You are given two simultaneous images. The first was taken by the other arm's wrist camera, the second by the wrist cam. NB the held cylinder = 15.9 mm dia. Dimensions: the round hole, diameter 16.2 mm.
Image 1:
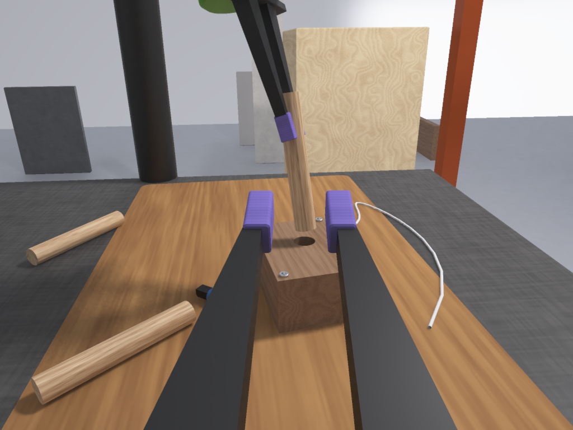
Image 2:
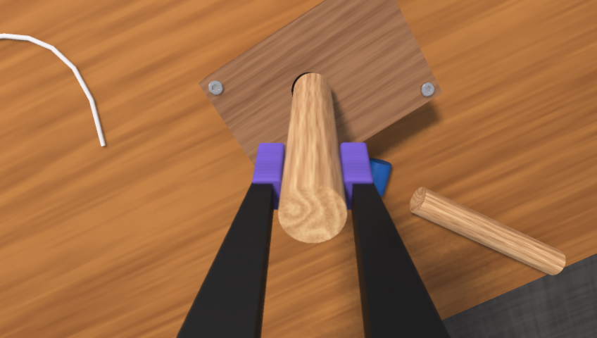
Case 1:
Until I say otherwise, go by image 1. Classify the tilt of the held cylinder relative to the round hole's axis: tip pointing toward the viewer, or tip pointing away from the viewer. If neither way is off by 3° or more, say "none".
Toward
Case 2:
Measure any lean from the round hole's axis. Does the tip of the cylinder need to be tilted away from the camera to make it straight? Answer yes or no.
yes
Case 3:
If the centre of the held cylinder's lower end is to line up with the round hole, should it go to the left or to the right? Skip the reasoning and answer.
Left
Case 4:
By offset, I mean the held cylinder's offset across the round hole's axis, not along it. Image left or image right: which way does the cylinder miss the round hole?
Image right
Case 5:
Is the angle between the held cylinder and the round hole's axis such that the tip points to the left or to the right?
Right
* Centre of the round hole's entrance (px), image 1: (304,241)
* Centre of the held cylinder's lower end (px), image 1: (305,228)
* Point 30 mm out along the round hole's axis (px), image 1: (304,204)
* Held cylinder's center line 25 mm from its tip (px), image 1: (301,196)
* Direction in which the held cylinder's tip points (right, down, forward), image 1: [0.14, 0.96, 0.23]
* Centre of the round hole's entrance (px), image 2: (309,90)
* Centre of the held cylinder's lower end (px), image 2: (312,91)
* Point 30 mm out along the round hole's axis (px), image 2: (317,100)
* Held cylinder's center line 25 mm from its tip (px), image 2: (312,110)
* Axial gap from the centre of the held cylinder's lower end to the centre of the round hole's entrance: 10.6 mm
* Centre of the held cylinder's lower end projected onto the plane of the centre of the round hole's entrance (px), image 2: (309,88)
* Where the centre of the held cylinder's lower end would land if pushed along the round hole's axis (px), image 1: (305,241)
